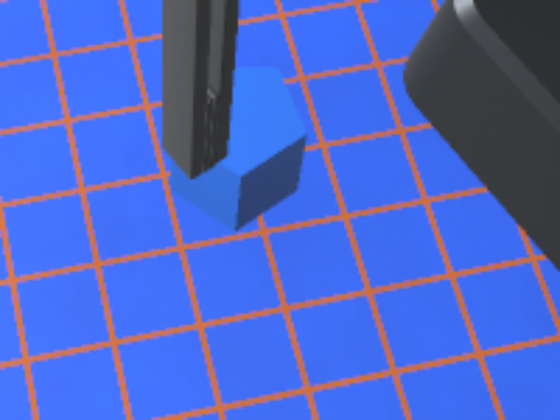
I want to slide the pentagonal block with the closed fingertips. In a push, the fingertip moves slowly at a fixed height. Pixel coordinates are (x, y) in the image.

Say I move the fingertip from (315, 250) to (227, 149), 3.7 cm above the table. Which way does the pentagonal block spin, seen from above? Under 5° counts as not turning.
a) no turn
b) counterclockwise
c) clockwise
c
